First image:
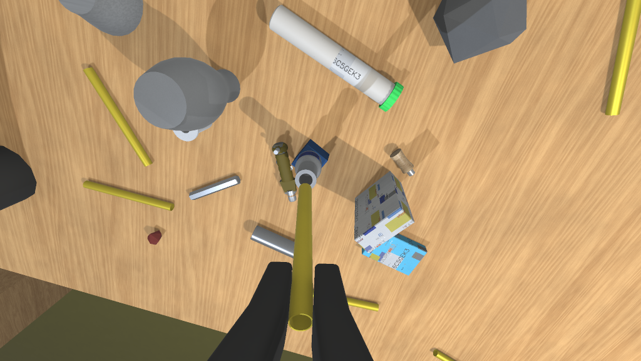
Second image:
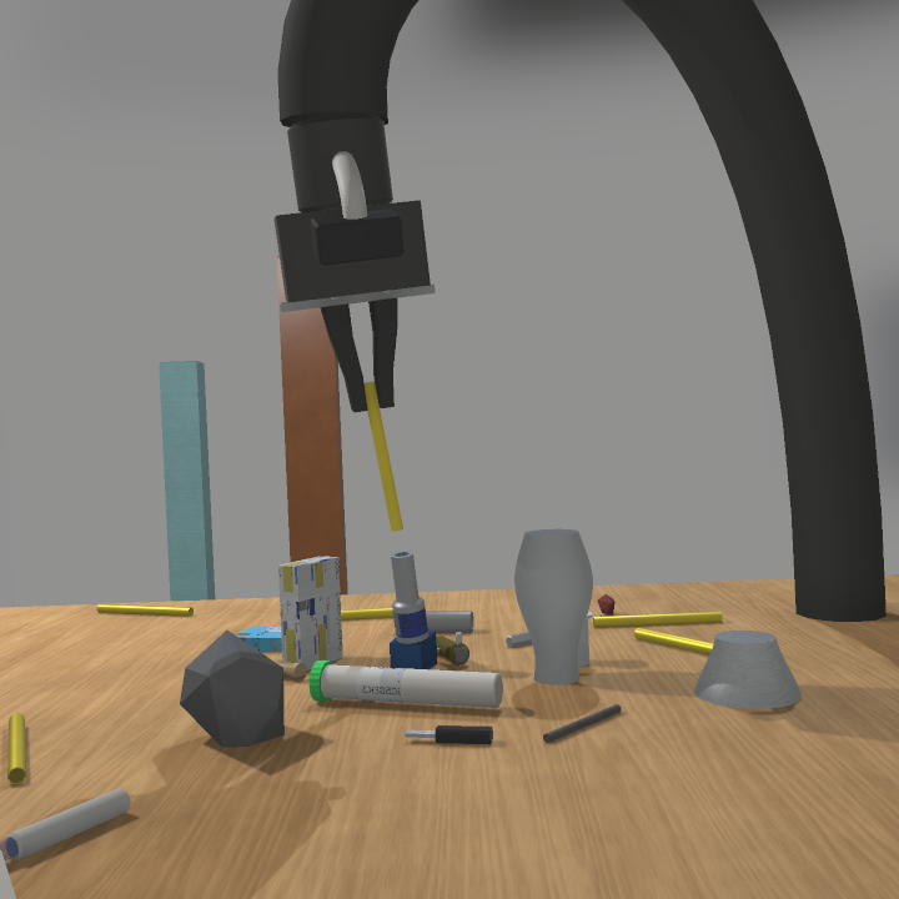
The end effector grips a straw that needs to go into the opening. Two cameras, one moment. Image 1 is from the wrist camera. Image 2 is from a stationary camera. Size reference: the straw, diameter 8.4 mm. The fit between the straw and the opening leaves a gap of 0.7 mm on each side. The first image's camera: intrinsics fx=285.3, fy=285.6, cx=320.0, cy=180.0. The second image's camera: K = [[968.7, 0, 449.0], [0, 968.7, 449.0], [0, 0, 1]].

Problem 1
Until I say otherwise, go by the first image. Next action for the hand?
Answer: Tilt the straw's tail end 4 deg to the left and 8 deg nearer to the camera, pivoting on its tip. Shift the straw 0.8 mm to the left and 1.1 mm nearer to the camera. Then push it straight in.
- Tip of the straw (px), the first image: (305, 188)
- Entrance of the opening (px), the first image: (305, 180)
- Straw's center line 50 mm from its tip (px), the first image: (303, 233)
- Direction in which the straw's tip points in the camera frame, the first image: [-0.03, -0.41, 0.91]
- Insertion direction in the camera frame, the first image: [0.01, -0.27, 0.96]
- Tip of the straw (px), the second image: (397, 530)
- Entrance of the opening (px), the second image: (401, 554)
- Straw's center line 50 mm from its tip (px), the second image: (383, 457)
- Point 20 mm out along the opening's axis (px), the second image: (398, 526)
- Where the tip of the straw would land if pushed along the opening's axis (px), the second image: (400, 554)
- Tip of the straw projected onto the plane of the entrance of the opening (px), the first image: (306, 181)
